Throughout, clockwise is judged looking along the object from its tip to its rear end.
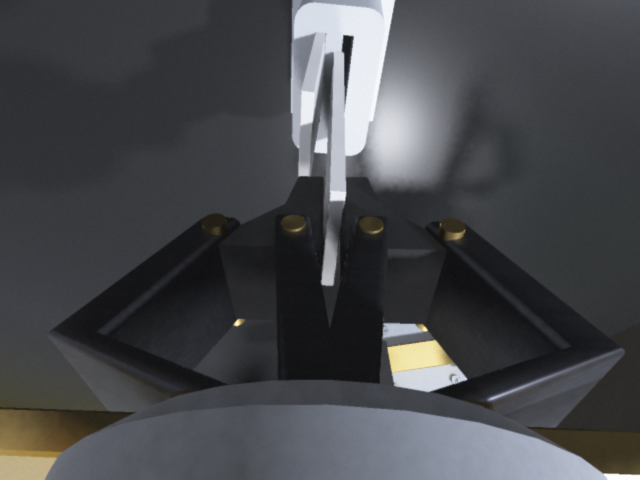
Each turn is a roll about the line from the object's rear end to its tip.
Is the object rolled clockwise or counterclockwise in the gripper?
Counterclockwise

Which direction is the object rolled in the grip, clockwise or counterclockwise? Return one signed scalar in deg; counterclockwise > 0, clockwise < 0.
4
